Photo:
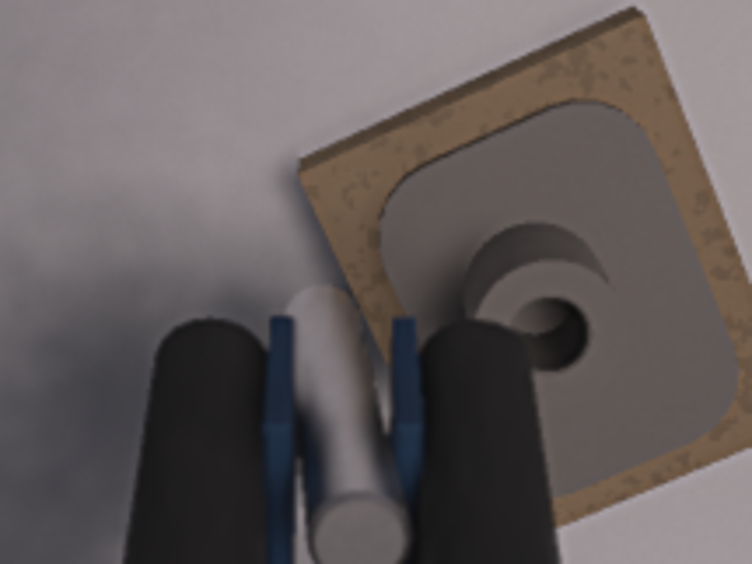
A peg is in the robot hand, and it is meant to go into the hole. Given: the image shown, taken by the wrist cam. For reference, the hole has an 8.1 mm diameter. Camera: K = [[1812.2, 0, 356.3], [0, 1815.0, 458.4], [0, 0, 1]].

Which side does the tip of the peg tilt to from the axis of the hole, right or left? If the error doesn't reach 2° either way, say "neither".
left
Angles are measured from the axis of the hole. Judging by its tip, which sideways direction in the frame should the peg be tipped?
Right
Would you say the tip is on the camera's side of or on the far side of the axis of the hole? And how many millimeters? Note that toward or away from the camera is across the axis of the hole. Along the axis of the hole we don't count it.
camera's side, 6.4 mm
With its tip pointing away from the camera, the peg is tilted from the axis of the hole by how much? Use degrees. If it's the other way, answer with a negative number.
-2
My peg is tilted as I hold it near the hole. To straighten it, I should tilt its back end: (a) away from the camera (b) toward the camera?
b
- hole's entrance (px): (550, 336)
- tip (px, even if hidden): (321, 320)
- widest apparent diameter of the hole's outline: 78 px
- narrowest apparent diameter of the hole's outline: 73 px
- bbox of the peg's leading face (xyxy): [289, 289, 353, 350]
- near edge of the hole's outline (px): (544, 299)
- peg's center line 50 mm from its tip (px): (354, 511)
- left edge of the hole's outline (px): (512, 342)
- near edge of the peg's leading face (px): (315, 289)
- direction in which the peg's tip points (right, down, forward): [-0.07, -0.37, 0.93]
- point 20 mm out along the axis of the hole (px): (572, 395)
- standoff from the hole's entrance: 1.4 mm
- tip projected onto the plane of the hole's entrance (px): (321, 316)
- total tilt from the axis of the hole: 4°
